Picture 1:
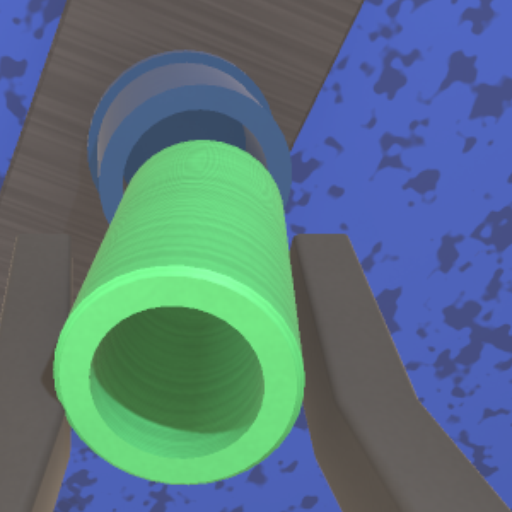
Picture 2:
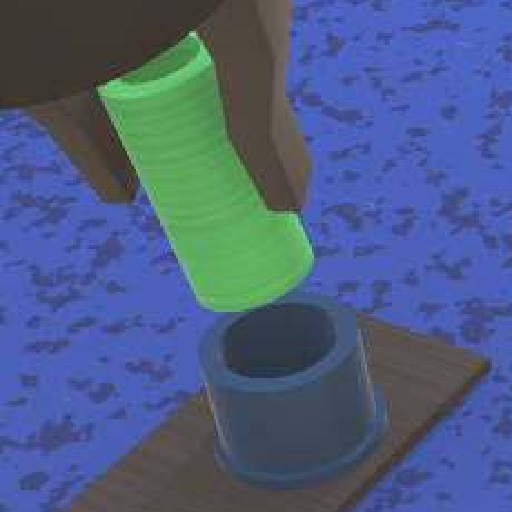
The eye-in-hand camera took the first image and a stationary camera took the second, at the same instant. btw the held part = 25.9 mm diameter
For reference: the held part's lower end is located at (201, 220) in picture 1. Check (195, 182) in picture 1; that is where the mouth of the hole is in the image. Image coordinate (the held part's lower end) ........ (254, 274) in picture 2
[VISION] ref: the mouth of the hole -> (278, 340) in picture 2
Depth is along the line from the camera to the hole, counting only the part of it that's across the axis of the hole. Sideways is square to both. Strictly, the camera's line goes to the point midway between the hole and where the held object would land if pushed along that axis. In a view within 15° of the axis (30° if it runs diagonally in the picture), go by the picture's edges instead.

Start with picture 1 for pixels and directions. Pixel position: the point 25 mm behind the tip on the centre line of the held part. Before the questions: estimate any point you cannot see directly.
(191, 279)
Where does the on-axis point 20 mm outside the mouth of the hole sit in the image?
(210, 219)
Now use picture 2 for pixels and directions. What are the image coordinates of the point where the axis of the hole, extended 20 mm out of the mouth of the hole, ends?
(259, 266)
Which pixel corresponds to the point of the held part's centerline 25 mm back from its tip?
(210, 177)
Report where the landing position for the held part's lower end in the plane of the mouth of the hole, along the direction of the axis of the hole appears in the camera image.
(271, 341)
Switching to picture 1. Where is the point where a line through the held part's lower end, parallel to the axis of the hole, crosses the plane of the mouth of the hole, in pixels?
(188, 186)
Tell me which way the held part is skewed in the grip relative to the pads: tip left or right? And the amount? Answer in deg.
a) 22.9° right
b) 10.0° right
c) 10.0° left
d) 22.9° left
b
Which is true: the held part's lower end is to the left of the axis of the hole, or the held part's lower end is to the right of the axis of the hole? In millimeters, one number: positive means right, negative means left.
-1.4
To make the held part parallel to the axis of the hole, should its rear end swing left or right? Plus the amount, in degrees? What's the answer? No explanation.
Right, 9.0°
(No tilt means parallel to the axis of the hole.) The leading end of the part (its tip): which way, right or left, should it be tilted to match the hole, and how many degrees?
Left, 9.0°
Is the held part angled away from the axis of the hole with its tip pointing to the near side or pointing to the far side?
Far side
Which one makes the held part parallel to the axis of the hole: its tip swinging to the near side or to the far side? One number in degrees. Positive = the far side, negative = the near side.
-4.4
